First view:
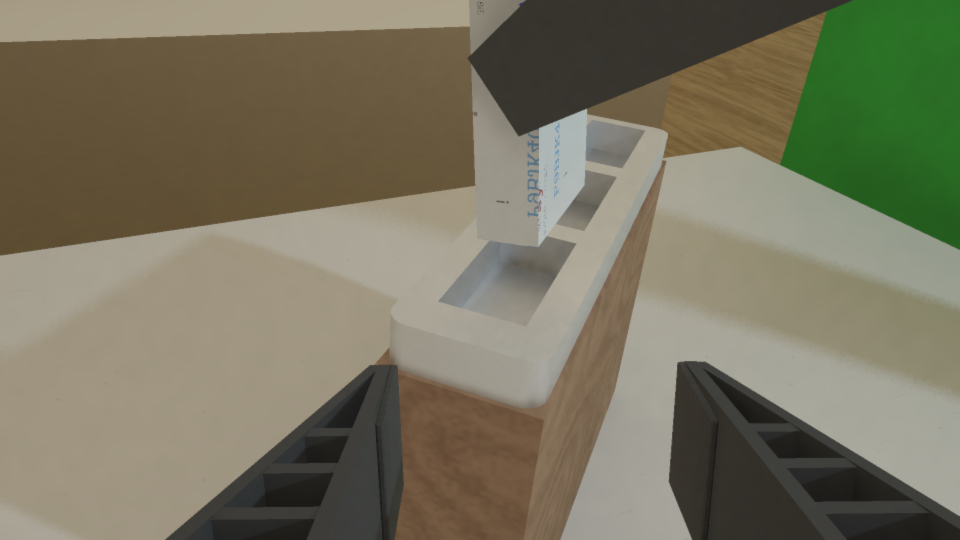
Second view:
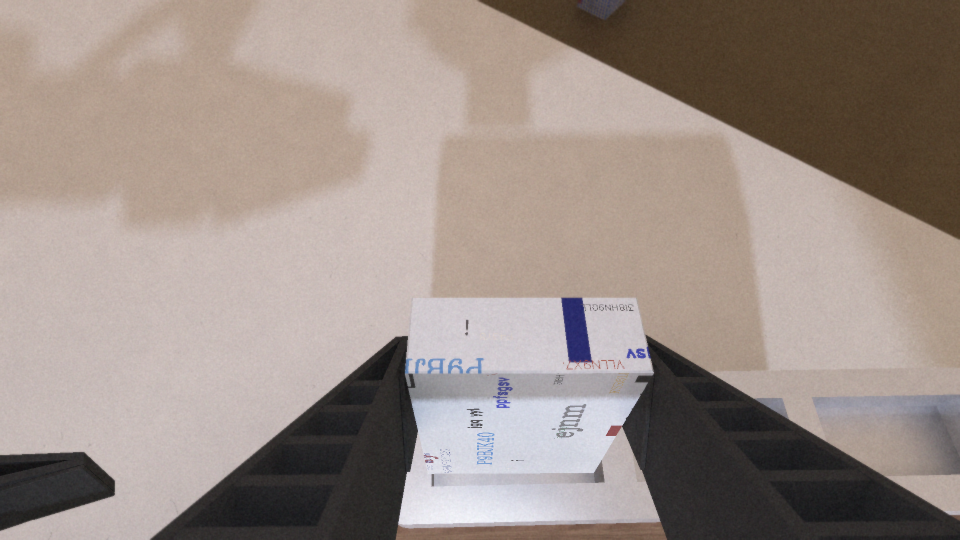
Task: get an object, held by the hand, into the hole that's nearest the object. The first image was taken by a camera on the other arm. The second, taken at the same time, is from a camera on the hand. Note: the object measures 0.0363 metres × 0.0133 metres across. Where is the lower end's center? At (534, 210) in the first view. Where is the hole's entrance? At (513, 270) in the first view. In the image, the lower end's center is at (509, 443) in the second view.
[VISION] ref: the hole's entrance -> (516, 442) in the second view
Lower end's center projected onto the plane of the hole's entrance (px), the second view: (505, 458)
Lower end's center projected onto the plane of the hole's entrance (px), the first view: (525, 279)
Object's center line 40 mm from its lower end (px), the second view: (522, 360)
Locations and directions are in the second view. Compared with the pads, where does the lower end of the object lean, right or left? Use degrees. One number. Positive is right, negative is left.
-1
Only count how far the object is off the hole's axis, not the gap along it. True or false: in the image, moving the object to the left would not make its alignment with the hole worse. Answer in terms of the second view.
False
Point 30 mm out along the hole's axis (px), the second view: (526, 411)
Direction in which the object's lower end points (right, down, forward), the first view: [0.03, 0.89, 0.46]
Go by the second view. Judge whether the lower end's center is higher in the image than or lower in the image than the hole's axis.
Lower
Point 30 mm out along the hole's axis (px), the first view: (528, 153)
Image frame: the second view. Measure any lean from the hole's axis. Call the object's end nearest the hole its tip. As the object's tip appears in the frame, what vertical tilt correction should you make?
Tip tilted up
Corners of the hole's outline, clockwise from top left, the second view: (432, 404), (594, 401), (604, 482), (431, 486)
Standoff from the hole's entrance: 18 mm
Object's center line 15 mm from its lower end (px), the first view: (535, 146)
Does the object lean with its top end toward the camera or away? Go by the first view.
away
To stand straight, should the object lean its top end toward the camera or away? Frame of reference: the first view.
toward
